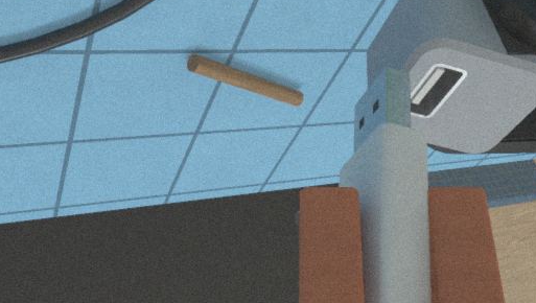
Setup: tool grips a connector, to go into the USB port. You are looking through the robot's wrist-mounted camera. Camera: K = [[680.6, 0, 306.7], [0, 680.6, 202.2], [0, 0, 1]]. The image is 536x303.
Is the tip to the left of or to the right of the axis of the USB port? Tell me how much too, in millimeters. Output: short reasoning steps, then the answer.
Tip at (381, 89), USB port at (432, 91)
Gap along the axis ≈ 3.9 mm
Pushed straight in, it lands at (380, 71)
Its miss has a component of 50.2 px to the left
Scale that way ≈ 5.88 px/mm
Offset = 50.2 / 5.88 = 8.5 mm
=> left, 8.5 mm

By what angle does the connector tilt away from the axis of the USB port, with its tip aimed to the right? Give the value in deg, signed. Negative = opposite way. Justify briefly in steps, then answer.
Tip at (381, 89)
30 mm back along its center line: (380, 257)
If it were straight, that would be at (387, 251)
The difference has a component of 8.3 px to the left
At about 6.92 px/mm, that's 8.3 / 6.92 = 1.2 mm
Its back end leans asin(1.2 / 30) = 2° that way, so its tip points to the right
=> 2

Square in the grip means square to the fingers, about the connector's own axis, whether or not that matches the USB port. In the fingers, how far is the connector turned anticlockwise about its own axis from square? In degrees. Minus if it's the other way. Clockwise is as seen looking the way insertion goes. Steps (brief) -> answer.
Across its tip, its midline runs from (369, 86) to (393, 92)
Square in the fingers, that would run from (367, 88) to (394, 90)
So it's rolled about 21° clockwise
=> -21

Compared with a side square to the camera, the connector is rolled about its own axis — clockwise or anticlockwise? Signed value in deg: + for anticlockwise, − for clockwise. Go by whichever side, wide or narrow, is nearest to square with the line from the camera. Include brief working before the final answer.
Across its tip, its midline runs from (369, 86) to (393, 92)
Square to the camera, that would run from (367, 89) to (395, 89)
So it's rolled about 26° clockwise
=> -26

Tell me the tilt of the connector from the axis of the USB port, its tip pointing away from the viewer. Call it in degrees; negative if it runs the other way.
-4

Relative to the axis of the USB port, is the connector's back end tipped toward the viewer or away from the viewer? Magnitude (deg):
away, 4°

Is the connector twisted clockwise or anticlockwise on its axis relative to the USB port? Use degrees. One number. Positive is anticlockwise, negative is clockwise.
-1

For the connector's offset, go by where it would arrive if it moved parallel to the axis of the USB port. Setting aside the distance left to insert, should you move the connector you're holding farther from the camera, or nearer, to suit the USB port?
Farther

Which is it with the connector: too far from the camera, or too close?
Too close to the camera, 6.6 mm.
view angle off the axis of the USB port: 51°
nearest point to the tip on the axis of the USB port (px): (433, 109)
